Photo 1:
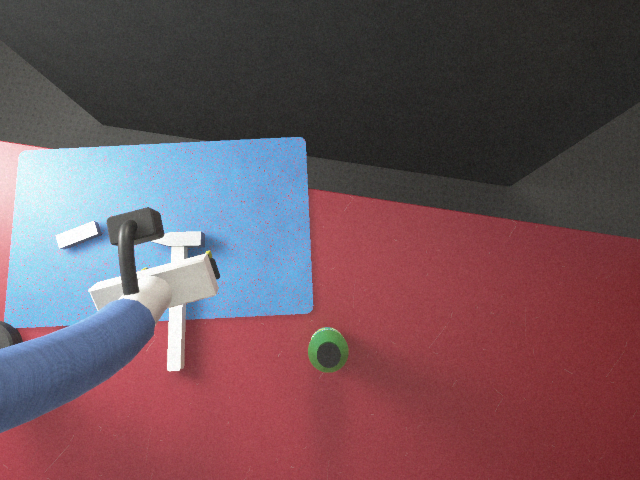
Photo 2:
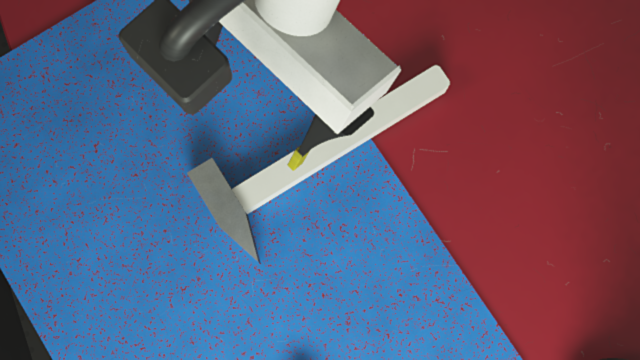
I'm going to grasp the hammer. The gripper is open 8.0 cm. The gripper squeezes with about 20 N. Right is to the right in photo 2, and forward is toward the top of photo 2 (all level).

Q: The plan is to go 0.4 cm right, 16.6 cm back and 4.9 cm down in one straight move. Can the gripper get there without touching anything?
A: Yes.
